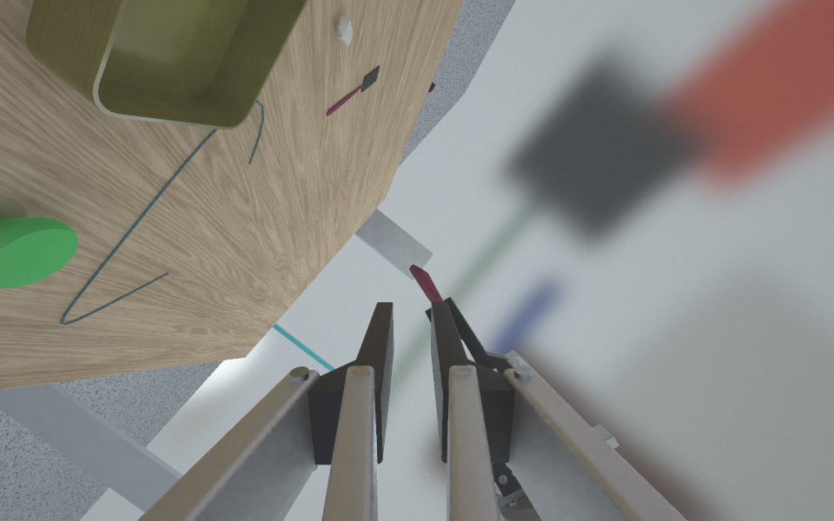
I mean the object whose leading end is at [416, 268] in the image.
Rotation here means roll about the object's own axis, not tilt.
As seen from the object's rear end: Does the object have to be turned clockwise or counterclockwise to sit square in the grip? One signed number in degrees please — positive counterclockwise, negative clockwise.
+30
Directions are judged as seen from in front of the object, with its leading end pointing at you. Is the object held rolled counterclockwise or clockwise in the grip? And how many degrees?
30° counterclockwise
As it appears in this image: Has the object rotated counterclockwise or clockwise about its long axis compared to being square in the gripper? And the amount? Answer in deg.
30° counterclockwise
